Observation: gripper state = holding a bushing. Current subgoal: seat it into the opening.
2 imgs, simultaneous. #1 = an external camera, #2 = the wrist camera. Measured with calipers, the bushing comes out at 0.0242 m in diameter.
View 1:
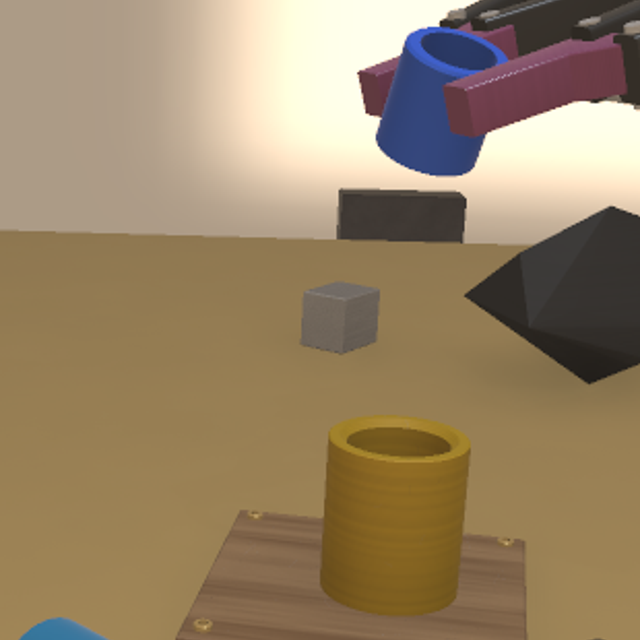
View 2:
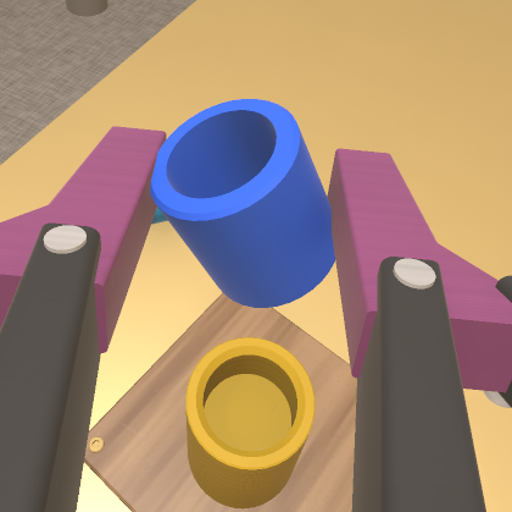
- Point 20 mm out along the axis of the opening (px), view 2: [256, 366]
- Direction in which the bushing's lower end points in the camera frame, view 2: [0.35, 0.66, 0.67]
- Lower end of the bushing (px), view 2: [273, 246]
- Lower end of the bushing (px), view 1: [425, 148]
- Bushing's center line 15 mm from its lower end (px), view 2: [243, 193]
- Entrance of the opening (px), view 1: [399, 436]

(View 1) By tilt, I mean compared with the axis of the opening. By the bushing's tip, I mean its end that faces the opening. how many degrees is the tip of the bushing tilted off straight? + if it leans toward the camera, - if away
-21°

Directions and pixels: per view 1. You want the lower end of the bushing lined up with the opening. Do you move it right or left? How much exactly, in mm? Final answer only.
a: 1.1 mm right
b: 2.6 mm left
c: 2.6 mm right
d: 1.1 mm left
d
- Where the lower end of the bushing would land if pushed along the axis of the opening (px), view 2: [247, 399]
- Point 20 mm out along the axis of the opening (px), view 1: [405, 360]

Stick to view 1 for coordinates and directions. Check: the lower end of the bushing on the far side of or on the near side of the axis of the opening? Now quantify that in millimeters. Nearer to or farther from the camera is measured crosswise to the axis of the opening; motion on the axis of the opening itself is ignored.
0.5 mm to the near side

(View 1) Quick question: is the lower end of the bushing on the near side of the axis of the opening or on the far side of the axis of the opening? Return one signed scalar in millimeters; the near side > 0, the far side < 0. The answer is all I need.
0.5

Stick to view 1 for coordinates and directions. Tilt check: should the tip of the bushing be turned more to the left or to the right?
right

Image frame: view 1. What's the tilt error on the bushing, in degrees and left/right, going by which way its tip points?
13° left
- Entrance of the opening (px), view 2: [250, 397]
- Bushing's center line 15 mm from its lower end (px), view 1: [445, 91]
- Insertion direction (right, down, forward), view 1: [-0.02, 0.95, 0.31]
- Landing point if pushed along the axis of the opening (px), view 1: [403, 437]

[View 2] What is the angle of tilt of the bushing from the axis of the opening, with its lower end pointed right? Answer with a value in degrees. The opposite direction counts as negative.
24
